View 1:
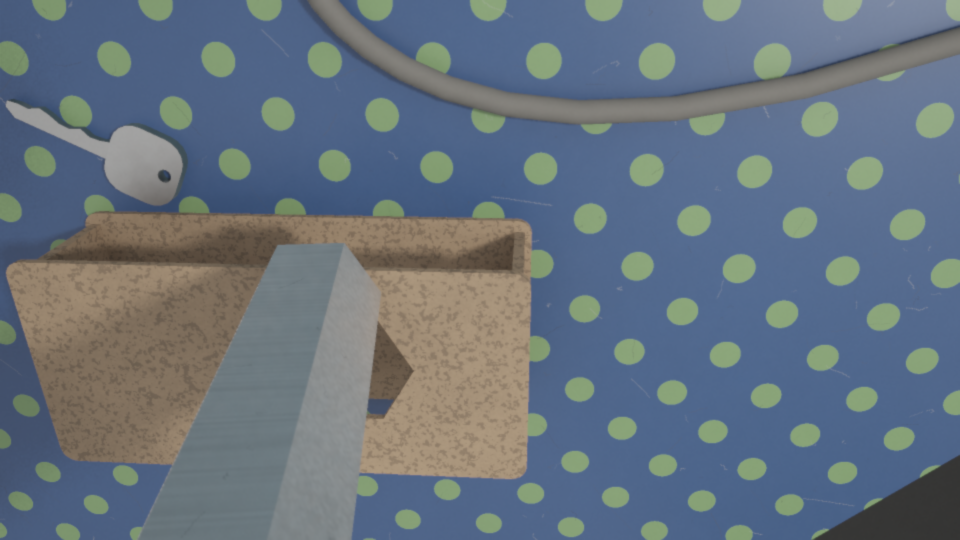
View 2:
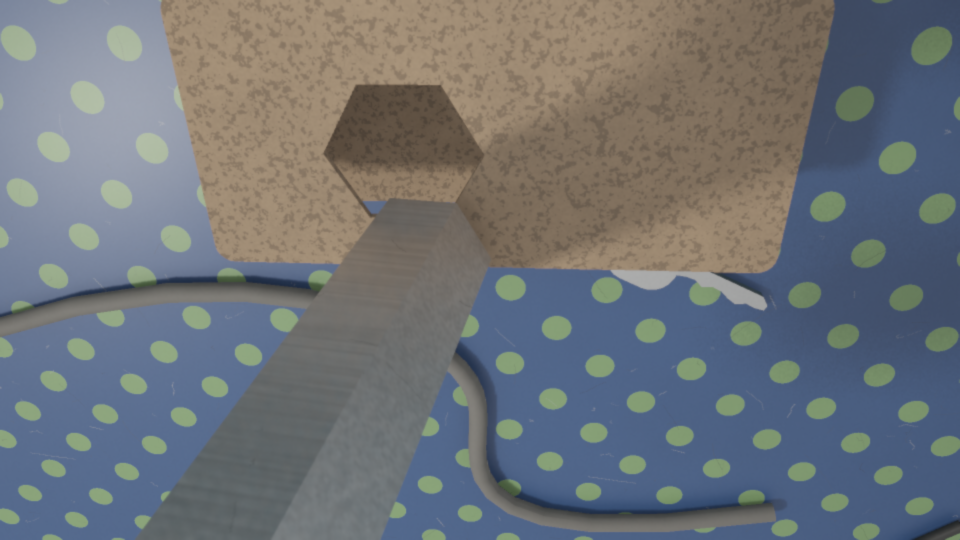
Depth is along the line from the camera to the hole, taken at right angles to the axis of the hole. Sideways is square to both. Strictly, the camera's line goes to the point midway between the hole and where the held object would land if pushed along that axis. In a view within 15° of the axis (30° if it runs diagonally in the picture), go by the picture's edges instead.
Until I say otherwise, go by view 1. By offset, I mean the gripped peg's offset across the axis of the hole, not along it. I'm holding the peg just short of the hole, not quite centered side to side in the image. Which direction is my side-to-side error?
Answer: Leftward.

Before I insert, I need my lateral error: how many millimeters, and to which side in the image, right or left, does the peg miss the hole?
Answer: 15.3 mm, left

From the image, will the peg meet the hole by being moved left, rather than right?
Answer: No

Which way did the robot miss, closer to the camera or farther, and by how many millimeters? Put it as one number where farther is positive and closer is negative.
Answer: -18.7 mm

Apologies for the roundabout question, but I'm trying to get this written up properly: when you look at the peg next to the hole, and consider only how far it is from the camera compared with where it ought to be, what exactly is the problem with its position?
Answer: It's too close to the camera

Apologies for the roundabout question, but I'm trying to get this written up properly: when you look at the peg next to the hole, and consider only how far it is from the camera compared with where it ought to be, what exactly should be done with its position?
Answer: Move it farther from the camera

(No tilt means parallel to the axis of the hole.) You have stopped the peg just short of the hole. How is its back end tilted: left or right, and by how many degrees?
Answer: Right, 7.1°

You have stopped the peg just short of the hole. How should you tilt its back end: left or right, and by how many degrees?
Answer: Left, 7.1°
